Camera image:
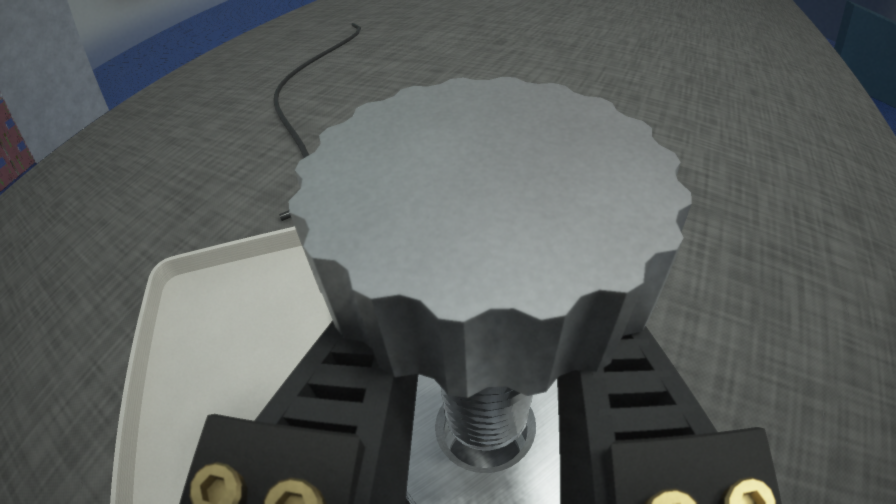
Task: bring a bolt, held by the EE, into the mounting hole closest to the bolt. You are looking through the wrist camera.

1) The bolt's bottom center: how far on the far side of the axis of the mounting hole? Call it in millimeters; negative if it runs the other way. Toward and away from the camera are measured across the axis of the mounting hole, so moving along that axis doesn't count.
0.0
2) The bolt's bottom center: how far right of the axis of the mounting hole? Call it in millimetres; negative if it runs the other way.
0.0
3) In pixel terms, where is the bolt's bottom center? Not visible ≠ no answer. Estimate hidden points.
(486, 413)
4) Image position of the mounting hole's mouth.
(485, 425)
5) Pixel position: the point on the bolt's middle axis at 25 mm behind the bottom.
(487, 360)
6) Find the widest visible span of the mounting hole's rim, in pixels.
85
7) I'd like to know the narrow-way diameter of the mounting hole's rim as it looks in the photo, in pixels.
76
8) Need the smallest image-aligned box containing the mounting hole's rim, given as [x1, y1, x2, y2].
[443, 388, 528, 465]
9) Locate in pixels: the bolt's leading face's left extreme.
(448, 412)
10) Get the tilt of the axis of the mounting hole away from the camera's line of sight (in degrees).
23
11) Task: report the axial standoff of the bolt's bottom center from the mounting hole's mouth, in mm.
7.3
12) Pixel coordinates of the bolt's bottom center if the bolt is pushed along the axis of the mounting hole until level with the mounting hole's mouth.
(485, 425)
